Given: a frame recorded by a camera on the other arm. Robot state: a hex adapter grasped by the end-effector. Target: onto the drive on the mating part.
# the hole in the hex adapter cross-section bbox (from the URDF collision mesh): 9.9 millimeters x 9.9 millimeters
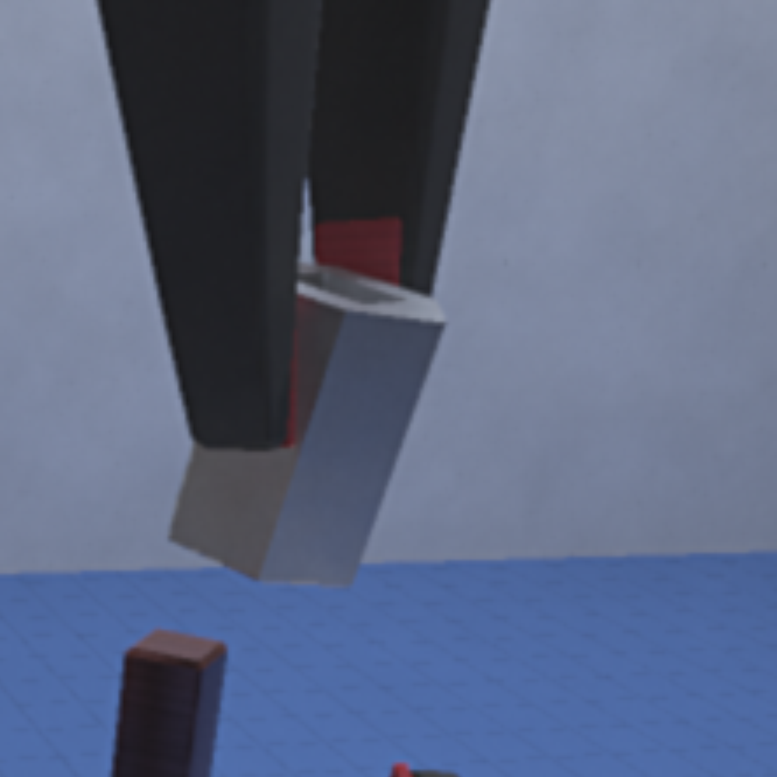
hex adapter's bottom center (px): [259, 547]
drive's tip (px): [177, 644]
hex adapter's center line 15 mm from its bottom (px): [303, 411]
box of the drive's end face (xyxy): [131, 628, 222, 660]
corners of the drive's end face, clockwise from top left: [131, 646], [156, 628], [222, 641], [199, 660]
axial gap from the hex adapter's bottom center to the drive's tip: 12.9 mm
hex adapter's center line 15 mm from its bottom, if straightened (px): [279, 405]
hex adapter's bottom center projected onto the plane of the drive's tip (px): [243, 660]
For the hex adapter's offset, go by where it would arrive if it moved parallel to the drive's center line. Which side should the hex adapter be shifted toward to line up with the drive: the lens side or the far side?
the far side
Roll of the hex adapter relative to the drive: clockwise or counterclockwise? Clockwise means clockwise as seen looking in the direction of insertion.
clockwise
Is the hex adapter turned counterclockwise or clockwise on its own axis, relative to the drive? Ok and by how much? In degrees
13 deg clockwise
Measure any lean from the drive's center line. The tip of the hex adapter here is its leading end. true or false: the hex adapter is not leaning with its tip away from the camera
false
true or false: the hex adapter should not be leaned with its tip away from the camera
true
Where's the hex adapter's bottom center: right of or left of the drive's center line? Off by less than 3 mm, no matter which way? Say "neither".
right
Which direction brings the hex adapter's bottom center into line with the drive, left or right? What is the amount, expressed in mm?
7.5 mm left
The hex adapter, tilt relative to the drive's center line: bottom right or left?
left
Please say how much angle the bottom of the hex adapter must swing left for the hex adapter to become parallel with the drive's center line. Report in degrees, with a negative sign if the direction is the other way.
-9
